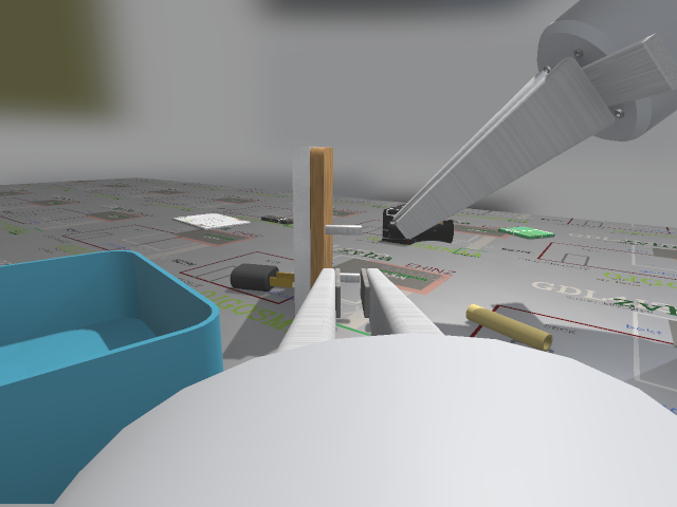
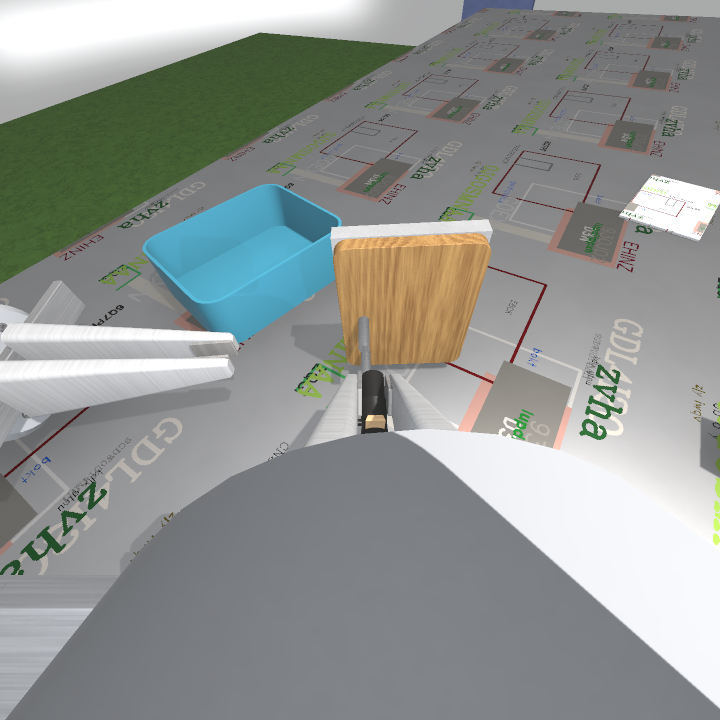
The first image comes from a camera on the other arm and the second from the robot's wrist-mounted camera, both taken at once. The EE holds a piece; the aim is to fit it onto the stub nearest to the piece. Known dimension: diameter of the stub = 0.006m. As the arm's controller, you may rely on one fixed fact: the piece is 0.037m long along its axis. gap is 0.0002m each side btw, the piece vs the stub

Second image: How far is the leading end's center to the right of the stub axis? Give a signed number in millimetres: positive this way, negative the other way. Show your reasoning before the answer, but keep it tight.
Leading end at [372, 375], stub at [364, 348]
Gap along the axis ≈ 17.2 mm
Pushed straight on, it lands at [371, 348]
Its miss has a component of 7.7 px right
Scale that way ≈ 1.86 px/mm
Offset = 7.7 / 1.86 = 4.1 mm
Answer: 4.1

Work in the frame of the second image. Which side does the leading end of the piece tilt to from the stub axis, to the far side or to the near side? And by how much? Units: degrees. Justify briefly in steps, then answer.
If it were straight, the piece would be seen about 57° from end-on
It's seen about 57° from end-on
Its rear end leans 57 - 57 = 0°
Answer: 0 degrees
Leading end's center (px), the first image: [389, 229]
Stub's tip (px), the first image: [360, 230]
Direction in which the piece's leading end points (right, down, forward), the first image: [-1.00, -0.03, 0.05]
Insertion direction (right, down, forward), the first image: [-1.00, -0.02, 0.06]
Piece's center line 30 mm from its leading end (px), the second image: [374, 430]
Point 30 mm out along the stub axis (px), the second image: [364, 397]
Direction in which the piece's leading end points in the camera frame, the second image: [-0.01, -0.81, 0.59]
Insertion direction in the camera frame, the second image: [0.00, -0.81, 0.59]
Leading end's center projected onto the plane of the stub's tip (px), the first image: [360, 229]
